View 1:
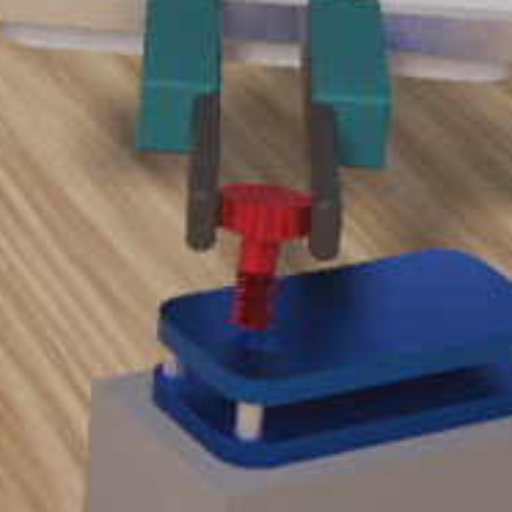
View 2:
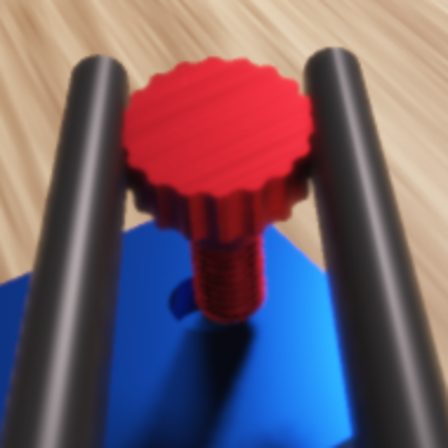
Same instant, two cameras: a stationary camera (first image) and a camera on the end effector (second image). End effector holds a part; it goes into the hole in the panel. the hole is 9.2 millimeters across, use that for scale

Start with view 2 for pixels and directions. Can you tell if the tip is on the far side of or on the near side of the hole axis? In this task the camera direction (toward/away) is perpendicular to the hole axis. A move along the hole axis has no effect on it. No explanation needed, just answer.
near side
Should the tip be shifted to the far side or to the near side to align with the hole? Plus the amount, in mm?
1.7 mm to the far side
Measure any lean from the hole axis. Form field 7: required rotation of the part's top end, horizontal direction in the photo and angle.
Right, 2°
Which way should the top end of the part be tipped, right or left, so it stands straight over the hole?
It should be tipped right.
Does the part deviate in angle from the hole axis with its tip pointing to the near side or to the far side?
far side
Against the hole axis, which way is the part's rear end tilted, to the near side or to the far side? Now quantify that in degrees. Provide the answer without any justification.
10° to the near side
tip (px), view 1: (249, 324)
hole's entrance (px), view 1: (260, 339)
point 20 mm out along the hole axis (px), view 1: (269, 248)
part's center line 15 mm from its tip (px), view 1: (258, 251)
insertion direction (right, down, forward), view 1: [-0.06, 0.91, 0.40]
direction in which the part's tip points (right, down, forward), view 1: [-0.10, 0.96, 0.24]
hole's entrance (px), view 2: (209, 301)
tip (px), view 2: (230, 294)
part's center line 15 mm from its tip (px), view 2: (222, 201)
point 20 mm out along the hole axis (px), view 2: (203, 154)
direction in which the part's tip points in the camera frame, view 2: [0.06, 0.82, 0.56]
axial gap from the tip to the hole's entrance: 2.4 mm
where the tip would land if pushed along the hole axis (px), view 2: (230, 311)
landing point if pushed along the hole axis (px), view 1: (248, 334)
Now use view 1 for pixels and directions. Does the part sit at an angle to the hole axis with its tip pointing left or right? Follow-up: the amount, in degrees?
1° left
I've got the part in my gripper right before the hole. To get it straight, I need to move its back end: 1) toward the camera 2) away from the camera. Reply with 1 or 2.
1
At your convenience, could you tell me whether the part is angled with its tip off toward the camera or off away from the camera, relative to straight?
Toward
